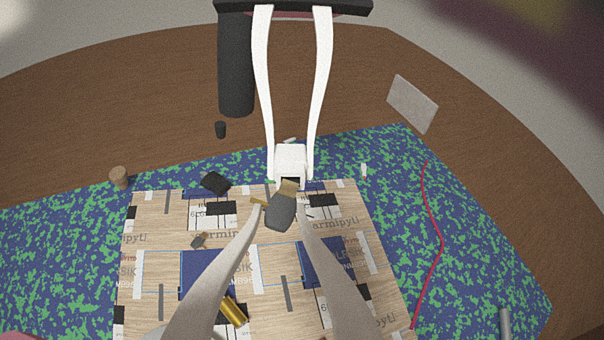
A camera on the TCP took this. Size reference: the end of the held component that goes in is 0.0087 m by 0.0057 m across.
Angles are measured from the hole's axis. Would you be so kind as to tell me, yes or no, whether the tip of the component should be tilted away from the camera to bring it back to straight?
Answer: Yes
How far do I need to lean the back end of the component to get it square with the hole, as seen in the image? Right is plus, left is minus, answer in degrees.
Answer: 15°
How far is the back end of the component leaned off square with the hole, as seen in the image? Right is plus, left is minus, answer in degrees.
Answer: -15°
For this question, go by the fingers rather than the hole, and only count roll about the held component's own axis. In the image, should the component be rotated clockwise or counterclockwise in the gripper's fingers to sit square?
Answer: counterclockwise
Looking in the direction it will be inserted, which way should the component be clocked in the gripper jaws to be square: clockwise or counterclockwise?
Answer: Counterclockwise
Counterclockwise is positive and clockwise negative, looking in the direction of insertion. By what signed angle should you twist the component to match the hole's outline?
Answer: +11°
